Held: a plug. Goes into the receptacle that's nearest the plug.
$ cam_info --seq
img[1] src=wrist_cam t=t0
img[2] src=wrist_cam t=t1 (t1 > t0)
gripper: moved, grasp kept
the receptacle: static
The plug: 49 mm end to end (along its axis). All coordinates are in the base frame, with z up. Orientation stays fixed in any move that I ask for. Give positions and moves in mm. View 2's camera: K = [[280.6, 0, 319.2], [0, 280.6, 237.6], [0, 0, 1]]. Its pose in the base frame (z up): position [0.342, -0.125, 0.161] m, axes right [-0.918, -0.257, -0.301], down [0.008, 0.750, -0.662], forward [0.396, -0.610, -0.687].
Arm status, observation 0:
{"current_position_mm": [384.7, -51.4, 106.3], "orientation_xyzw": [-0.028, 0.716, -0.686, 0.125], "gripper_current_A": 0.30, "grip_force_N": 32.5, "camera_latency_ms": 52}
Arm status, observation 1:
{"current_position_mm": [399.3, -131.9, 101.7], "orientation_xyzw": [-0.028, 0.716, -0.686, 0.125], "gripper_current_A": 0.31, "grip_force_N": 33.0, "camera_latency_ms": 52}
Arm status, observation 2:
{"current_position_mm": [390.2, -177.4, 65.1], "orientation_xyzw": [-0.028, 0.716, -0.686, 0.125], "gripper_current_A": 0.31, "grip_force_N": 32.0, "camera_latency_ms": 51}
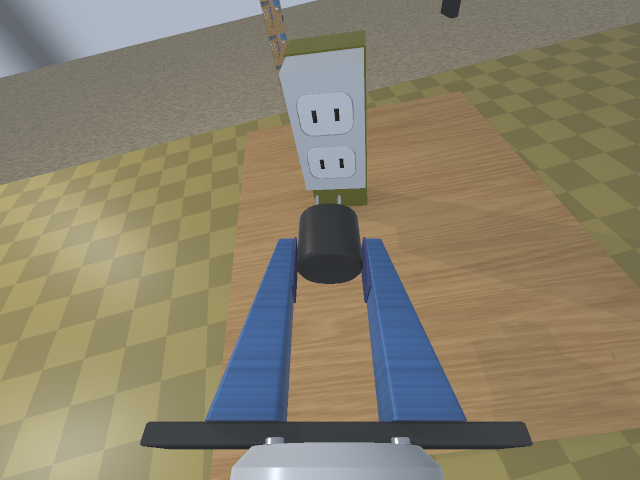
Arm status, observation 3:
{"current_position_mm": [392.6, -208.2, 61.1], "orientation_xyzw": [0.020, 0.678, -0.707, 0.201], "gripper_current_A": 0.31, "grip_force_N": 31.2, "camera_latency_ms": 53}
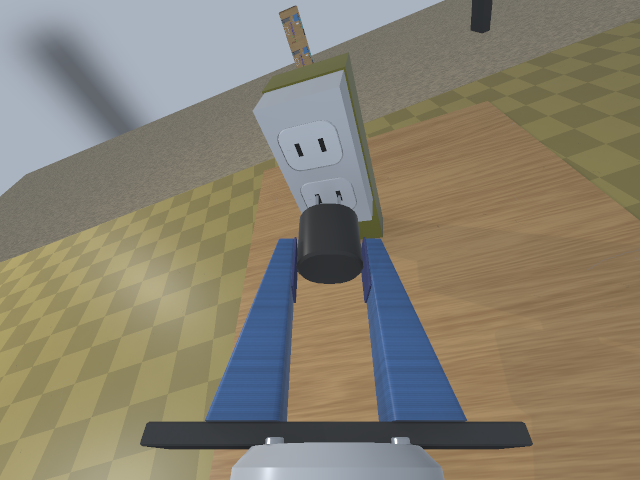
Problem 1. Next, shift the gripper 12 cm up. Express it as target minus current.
[0.0, 0.0, 120.0]

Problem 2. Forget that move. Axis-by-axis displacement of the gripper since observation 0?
[7.9, -156.8, -45.2]
